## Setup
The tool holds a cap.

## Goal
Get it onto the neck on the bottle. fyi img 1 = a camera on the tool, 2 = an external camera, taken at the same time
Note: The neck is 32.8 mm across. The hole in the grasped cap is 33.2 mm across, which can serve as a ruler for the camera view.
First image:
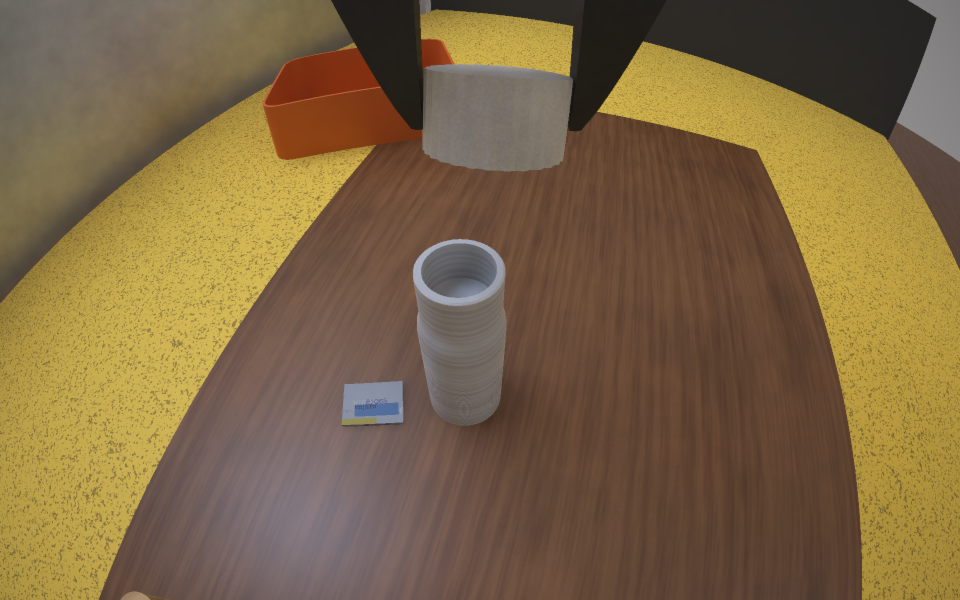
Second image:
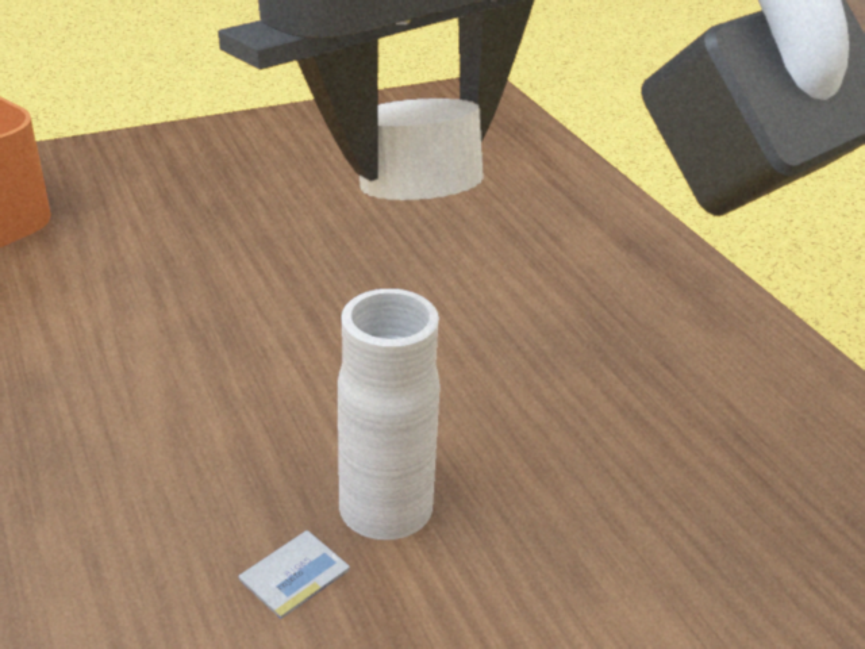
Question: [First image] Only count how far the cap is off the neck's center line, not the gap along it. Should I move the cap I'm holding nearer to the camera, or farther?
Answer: I should move it farther.

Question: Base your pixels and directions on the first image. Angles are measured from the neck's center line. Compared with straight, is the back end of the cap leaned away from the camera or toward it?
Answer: Away from the camera

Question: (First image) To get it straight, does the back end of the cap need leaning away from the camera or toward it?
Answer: Toward the camera

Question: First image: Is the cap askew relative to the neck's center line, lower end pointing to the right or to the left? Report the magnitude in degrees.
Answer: left, 3 deg
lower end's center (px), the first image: [493, 149]
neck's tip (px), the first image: [458, 268]
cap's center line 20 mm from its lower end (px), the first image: [498, 79]
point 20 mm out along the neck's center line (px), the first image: [456, 225]
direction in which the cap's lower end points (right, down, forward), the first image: [-0.06, 0.82, 0.57]
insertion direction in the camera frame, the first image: [0.00, 0.65, 0.76]
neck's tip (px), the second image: [390, 315]
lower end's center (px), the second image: [421, 182]
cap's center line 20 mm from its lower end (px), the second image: [416, 119]
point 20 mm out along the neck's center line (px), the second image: [391, 266]
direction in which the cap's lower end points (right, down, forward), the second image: [0.08, 0.92, 0.39]
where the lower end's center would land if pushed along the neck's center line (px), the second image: [416, 305]
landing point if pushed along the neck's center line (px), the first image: [490, 270]

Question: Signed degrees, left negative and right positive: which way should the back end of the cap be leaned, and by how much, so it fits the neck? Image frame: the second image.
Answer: +7°

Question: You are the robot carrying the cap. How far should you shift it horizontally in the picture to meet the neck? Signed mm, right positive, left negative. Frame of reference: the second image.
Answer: -9 mm

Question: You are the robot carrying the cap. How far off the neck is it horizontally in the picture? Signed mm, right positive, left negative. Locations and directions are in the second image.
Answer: +9 mm
